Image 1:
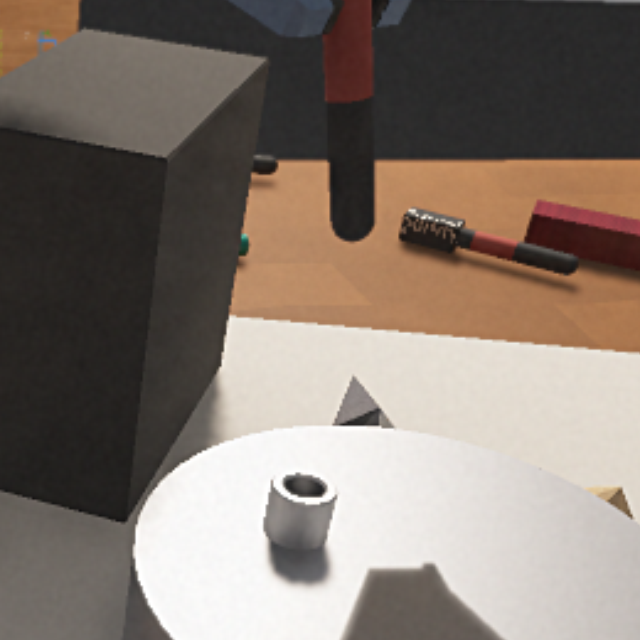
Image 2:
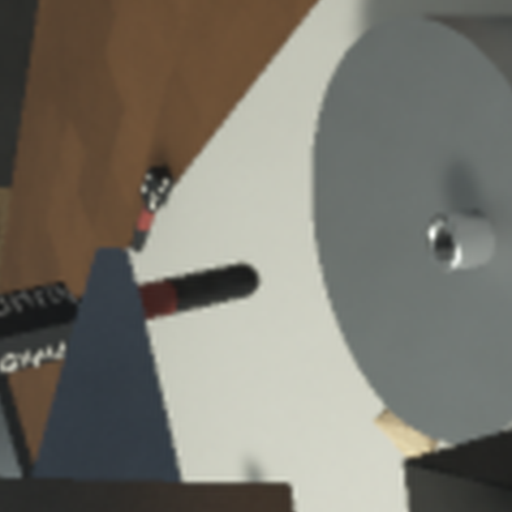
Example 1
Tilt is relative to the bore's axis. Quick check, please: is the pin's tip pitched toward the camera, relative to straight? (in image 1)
Yes
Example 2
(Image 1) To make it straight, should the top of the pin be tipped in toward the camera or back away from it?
It should be tipped 3 degrees in toward the camera.
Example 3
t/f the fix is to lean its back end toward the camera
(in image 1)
true
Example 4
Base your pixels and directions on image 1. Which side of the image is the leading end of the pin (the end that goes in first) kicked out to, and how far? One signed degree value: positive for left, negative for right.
-14°
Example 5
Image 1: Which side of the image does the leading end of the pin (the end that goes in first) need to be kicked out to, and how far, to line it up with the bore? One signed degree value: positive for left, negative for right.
14°
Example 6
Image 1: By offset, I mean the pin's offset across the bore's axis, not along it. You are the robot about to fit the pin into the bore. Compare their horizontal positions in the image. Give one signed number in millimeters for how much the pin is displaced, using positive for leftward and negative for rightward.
+1 mm
